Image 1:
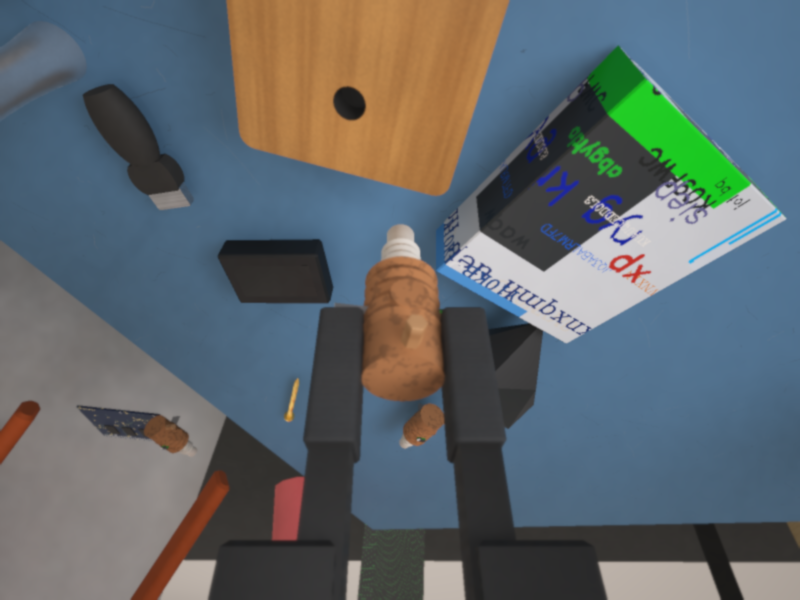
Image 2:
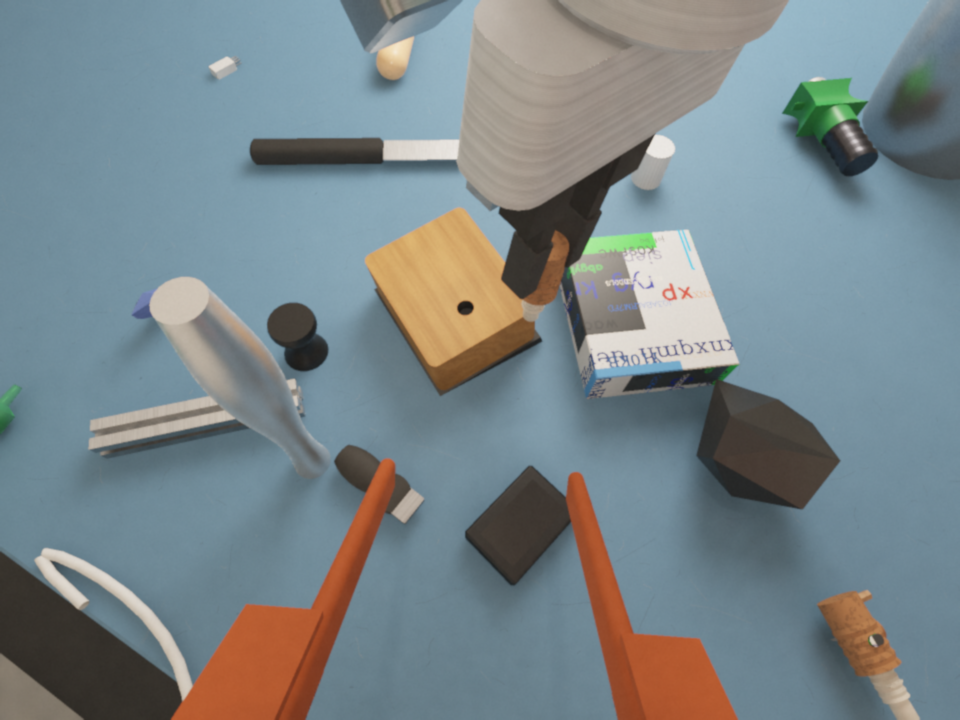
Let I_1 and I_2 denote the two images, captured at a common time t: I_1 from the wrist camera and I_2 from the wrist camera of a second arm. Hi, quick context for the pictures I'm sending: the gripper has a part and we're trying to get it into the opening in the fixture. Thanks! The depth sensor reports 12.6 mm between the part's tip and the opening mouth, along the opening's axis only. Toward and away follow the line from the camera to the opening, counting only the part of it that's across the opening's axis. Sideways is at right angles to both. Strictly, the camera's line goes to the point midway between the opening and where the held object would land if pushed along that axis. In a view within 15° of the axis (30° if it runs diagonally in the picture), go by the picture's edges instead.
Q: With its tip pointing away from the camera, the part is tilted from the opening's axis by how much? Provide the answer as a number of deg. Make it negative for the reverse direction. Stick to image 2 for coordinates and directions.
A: -7
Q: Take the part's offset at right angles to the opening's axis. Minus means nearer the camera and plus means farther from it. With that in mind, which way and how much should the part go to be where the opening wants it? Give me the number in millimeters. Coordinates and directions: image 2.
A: +14.0 mm
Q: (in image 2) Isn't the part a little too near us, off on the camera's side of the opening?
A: Yes
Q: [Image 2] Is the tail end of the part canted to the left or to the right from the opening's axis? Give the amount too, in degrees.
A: 8 degrees right
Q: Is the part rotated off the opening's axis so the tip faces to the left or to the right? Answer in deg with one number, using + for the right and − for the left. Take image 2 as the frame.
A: -8
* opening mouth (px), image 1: (349, 103)
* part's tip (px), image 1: (400, 234)
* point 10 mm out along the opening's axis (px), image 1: (338, 120)
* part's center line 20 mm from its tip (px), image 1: (401, 284)
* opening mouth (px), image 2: (465, 307)
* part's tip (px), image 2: (530, 315)
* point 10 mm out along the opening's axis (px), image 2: (463, 297)
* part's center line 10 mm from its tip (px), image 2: (533, 302)
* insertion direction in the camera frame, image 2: [0.07, 0.40, 0.92]
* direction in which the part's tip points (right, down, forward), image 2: [-0.07, 0.51, 0.86]
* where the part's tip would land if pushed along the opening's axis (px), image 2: (529, 327)
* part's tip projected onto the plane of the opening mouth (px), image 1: (407, 209)
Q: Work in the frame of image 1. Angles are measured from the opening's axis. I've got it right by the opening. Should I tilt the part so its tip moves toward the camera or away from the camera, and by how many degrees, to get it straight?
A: Tip toward the camera, 4°
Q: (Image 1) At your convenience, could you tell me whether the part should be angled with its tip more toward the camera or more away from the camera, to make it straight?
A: Toward
